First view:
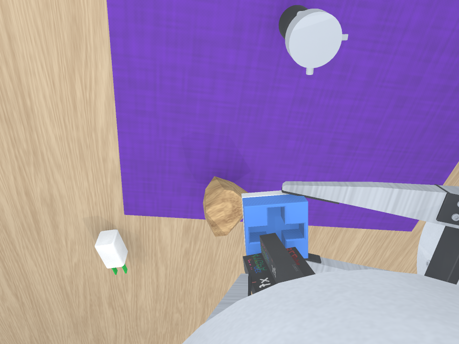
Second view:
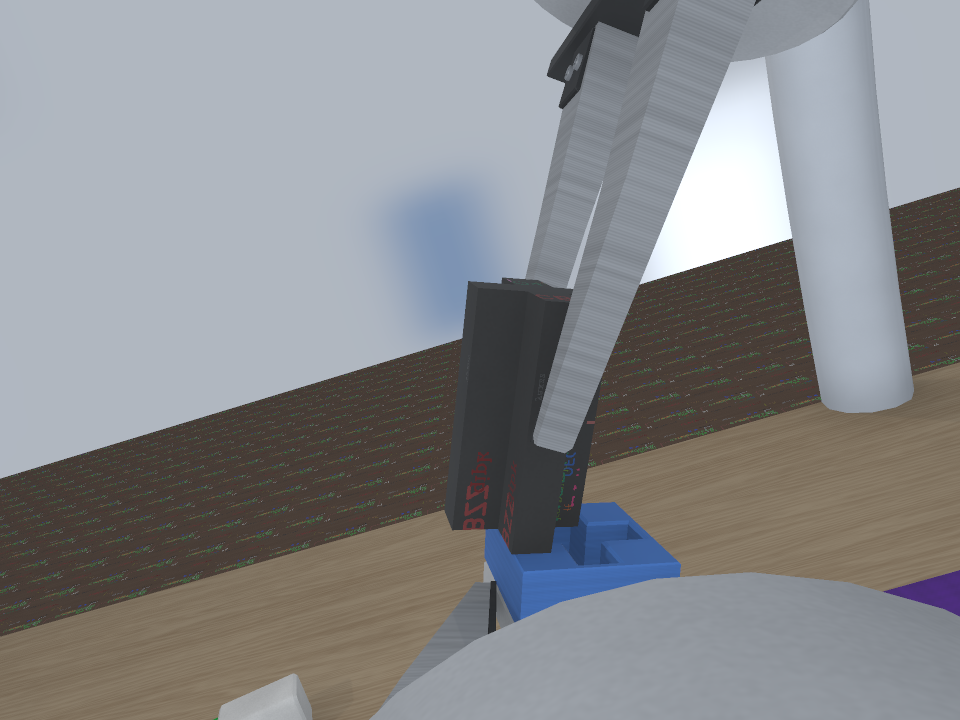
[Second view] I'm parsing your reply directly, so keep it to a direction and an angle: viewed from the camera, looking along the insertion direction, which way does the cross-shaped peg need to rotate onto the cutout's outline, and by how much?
clockwise 3°
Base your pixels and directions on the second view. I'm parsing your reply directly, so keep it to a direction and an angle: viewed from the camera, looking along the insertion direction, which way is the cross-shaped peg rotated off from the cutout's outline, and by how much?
counterclockwise 3°
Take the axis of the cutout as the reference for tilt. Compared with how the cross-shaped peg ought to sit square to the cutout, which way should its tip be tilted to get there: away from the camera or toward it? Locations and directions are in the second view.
Toward it
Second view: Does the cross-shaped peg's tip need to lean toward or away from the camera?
It needs to lean toward the camera.
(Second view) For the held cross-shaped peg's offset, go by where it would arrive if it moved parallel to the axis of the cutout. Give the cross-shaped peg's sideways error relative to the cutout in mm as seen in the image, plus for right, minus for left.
-15.8 mm
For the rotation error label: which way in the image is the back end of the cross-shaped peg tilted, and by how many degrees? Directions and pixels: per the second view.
Right, 4°
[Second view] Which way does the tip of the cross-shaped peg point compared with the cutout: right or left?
Left
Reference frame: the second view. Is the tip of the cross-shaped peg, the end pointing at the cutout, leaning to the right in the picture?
No
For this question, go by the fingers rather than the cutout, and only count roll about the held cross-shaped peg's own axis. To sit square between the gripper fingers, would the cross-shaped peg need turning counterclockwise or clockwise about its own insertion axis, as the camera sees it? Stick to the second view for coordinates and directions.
Clockwise
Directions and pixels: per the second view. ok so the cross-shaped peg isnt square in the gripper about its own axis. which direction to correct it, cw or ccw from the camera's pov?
cw
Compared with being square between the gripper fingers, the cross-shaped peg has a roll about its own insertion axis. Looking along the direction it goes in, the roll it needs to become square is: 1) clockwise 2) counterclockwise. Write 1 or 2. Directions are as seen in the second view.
1
